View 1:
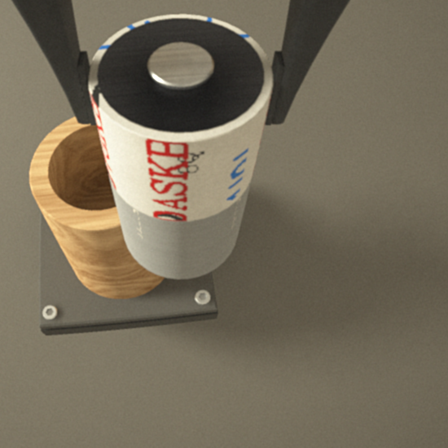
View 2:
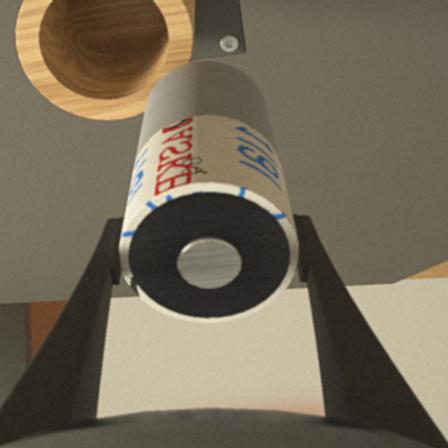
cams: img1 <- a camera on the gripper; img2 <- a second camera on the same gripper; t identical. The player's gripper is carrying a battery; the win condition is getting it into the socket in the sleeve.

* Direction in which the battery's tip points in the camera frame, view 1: [0.00, 0.48, 0.88]
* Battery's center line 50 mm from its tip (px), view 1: (180, 108)
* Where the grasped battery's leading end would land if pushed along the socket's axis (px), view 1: (180, 228)
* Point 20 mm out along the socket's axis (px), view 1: (89, 123)
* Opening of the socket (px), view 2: (102, 40)
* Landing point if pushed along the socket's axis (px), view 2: (206, 115)
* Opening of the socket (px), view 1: (99, 164)
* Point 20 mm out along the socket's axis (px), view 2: (90, 67)
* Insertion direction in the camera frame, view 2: [0.04, -0.68, 0.74]

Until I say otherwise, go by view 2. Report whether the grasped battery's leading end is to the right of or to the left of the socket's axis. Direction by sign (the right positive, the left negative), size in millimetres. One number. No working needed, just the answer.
30.3
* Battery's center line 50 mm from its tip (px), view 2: (208, 225)

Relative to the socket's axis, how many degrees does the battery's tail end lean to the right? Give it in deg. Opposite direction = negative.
0
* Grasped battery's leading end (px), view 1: (180, 225)
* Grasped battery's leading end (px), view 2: (206, 117)

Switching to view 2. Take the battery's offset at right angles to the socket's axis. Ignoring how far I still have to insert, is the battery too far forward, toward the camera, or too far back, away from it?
It's too far back.

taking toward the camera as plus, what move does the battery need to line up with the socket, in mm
+16.2 mm
